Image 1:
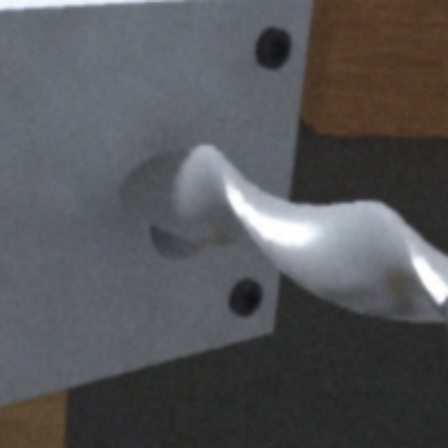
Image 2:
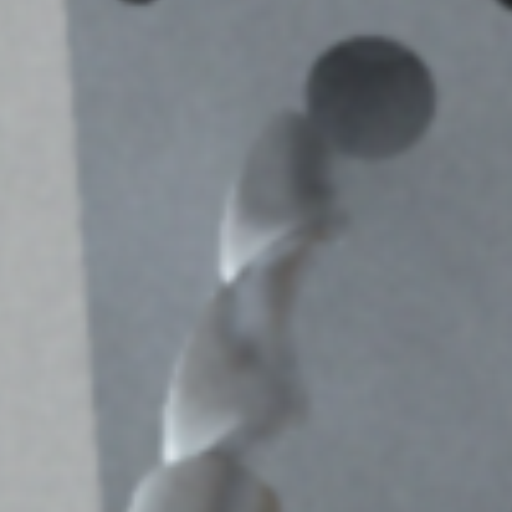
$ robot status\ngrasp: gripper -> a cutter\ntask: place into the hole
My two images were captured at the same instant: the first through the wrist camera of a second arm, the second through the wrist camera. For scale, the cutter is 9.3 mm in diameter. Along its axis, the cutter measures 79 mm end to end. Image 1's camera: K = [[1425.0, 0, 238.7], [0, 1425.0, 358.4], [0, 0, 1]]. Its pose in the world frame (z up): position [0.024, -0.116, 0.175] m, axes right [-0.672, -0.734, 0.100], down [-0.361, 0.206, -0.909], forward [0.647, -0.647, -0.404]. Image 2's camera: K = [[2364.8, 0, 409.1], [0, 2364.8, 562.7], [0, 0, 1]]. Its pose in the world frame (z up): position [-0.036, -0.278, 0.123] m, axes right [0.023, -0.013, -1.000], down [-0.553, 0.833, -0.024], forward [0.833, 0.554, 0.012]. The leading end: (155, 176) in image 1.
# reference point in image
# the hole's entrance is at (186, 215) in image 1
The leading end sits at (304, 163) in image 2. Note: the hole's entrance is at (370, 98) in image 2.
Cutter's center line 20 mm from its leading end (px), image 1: (284, 226)
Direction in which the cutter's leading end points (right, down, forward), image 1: [-0.62, -0.31, 0.72]
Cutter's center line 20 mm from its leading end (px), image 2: (266, 303)
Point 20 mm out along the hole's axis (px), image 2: (359, 215)
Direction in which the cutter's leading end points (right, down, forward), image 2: [0.09, -0.61, 0.78]
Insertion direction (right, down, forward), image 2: [0.02, -0.55, 0.83]
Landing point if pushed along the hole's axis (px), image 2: (304, 160)
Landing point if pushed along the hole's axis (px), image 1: (152, 175)
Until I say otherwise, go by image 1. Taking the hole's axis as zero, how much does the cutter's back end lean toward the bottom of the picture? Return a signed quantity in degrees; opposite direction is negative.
-1.7
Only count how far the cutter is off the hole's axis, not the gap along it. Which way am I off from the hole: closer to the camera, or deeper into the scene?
Closer to the camera.
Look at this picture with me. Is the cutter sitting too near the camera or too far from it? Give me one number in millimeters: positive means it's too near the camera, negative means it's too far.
+7 mm
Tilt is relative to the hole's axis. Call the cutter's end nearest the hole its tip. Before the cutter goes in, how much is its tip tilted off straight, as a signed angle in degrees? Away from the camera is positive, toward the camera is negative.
+5.8°
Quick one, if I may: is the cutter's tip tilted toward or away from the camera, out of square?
Away
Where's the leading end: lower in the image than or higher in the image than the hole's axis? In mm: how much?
2 mm higher
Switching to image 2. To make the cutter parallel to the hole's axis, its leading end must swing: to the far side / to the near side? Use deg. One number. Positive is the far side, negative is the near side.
+4.9
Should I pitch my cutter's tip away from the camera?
Yes.
